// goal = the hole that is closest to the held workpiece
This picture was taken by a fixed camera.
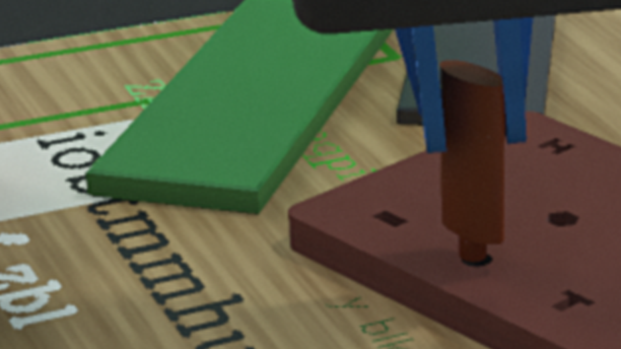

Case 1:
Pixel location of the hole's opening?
(476, 259)
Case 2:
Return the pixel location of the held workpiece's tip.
(472, 255)
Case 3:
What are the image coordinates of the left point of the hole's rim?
(461, 259)
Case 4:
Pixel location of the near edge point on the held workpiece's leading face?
(472, 262)
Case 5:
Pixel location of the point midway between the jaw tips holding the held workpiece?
(475, 142)
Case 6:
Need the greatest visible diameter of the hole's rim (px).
31
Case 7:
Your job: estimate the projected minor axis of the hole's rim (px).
15
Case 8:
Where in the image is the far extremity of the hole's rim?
(476, 251)
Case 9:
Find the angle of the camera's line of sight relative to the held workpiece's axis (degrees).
62
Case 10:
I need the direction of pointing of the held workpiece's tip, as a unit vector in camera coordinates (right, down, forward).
[-0.06, 0.87, 0.49]
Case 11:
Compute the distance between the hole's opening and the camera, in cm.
41.4 cm
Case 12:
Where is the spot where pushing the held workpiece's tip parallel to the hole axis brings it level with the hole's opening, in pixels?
(472, 261)
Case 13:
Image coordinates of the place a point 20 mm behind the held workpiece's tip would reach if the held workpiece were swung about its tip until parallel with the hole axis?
(471, 160)
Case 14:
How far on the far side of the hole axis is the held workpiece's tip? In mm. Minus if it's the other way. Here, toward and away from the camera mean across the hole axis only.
-0.8
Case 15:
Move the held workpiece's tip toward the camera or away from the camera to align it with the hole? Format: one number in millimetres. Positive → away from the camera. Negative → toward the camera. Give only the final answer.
+0.8
